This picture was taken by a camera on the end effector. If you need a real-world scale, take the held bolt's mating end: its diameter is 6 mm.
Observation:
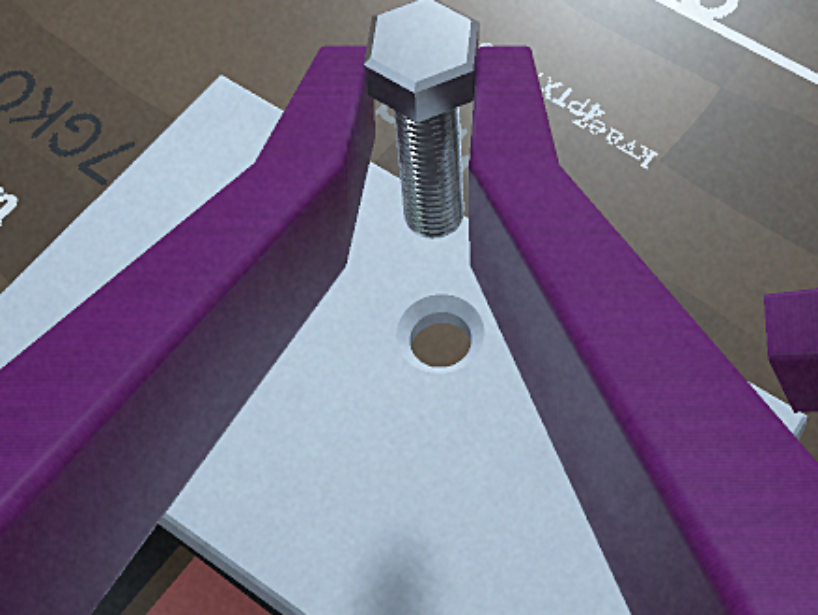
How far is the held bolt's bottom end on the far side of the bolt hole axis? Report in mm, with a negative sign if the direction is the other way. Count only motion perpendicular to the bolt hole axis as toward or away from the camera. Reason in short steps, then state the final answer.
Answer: Tip at [434, 214], bolt hole at [440, 333]
Gap along the axis ≈ 20.3 mm
Pushed straight in, it lands at [441, 319]
Its miss has a component of 13.4 px further from the camera
Scale that way ≈ 8.35 px/mm
Offset = 13.4 / 8.35 = 1.6 mm
=> 1.6

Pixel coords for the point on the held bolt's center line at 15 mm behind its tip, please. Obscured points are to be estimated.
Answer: [427, 123]

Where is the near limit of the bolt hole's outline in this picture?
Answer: [442, 361]

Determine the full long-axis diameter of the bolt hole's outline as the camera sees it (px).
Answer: 62

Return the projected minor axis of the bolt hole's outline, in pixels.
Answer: 55

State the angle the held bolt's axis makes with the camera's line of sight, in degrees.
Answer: 33

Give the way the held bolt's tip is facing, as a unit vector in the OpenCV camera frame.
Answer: [0.00, 0.67, 0.74]

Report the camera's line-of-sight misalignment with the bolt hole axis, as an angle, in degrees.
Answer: 29

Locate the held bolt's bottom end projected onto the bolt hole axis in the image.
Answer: [432, 228]
